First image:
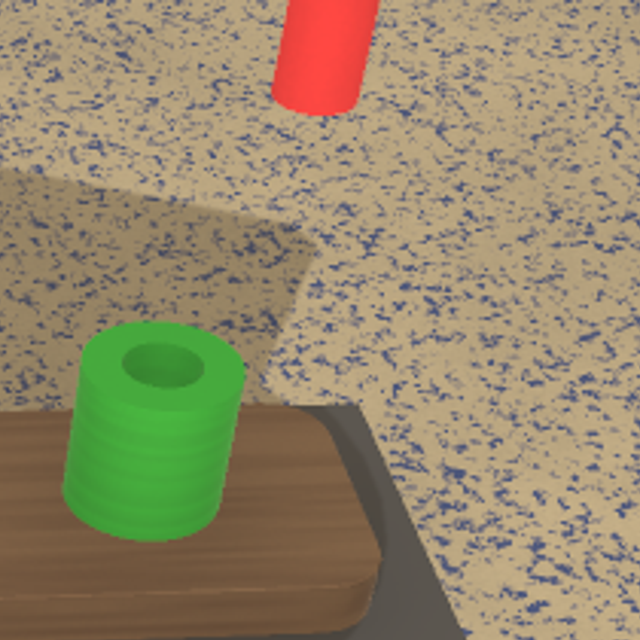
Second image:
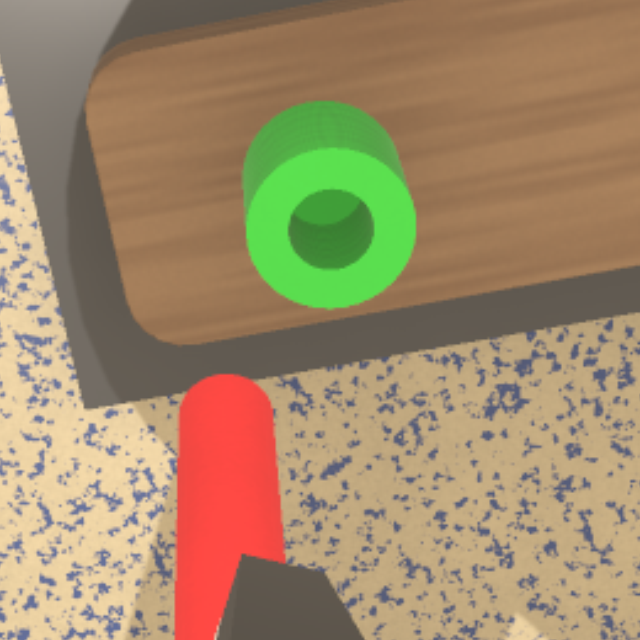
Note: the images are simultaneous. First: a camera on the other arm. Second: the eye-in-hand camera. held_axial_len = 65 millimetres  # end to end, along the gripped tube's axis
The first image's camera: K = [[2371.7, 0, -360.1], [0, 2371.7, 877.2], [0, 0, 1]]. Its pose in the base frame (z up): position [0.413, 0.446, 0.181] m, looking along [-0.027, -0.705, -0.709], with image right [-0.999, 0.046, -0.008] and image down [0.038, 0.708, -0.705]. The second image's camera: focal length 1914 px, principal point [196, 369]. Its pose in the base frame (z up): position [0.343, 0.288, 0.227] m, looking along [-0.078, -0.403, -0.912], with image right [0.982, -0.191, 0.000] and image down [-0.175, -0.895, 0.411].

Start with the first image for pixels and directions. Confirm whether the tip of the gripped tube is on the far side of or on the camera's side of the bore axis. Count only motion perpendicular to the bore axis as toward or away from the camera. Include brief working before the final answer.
The first image: tip at [314, 95], bore at [163, 365]
The second image: tip at [226, 417], bore at [331, 229]
Let g be the gap along the axis, d the offset away from the first image's camera, and s the offset to the right in the first image
s ≈ 10.8 mm
In the first image it looks 30.2 mm out along the axis: 0.85 g + 0.53 d - 0.01 s = 30.2
In the second image it looks 16.0 mm out along the axis: 0.35 g + 0.89 d - 0.3 s = 16.0
Solving: g = 29.4 mm, d = 10.1 mm
Answer: far side

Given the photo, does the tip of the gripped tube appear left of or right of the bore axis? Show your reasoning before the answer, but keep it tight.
Tip at [314, 95], bore at [163, 365]
Gap along the axis ≈ 29.5 mm
Pushed straight in, it lands at [265, 331]
Its miss has a component of 94.7 px right
Scale that way ≈ 8.78 px/mm
Offset = 94.7 / 8.78 = 10.8 mm
Answer: right
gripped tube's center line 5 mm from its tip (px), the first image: [323, 51]
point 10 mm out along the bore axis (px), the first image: [176, 288]
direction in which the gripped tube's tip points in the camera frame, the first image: [0.01, 0.71, 0.71]
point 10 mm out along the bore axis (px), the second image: [337, 262]
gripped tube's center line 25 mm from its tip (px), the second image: [230, 543]
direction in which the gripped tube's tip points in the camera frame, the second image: [0.00, -0.41, 0.91]
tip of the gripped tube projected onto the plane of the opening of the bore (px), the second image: [222, 302]
